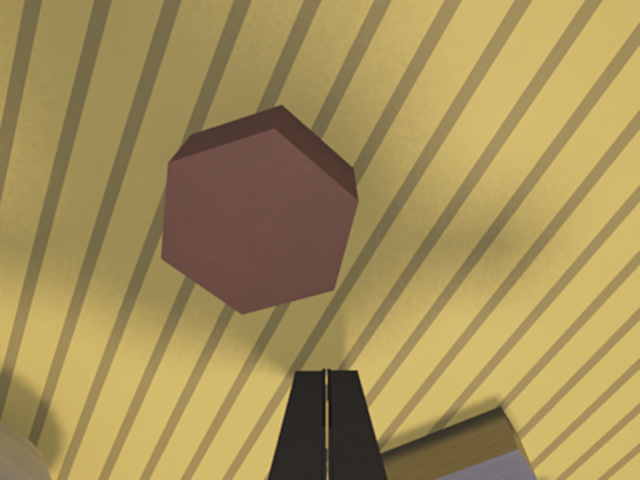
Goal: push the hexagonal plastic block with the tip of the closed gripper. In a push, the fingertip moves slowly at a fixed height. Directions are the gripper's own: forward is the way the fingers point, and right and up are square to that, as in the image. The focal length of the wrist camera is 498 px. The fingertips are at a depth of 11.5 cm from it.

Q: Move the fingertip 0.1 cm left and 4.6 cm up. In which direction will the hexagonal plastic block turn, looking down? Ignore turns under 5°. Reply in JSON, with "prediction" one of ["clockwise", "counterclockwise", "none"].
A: {"prediction": "counterclockwise"}
